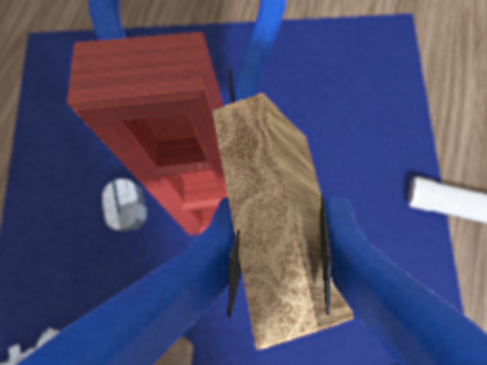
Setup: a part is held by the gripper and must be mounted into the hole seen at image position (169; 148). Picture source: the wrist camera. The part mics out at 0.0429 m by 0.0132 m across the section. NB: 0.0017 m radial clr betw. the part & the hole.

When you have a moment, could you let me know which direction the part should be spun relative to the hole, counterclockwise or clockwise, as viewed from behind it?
Clockwise

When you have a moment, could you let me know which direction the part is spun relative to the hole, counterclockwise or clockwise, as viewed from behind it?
Counterclockwise

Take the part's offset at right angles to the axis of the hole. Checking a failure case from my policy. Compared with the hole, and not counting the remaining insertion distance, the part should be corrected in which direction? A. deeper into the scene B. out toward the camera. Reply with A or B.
A

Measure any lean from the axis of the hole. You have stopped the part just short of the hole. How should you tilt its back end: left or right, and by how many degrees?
Left, 7.9°

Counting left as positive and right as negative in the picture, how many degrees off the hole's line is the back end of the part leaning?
-7.9°

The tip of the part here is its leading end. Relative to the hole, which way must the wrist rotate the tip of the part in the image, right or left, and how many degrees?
Right, 7.9 degrees

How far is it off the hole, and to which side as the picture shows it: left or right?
27.3 mm to the right

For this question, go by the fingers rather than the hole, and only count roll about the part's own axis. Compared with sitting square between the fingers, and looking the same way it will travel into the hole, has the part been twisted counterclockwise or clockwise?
counterclockwise

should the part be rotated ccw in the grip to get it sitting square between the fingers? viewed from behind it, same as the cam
no

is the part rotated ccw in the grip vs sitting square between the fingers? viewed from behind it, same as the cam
yes
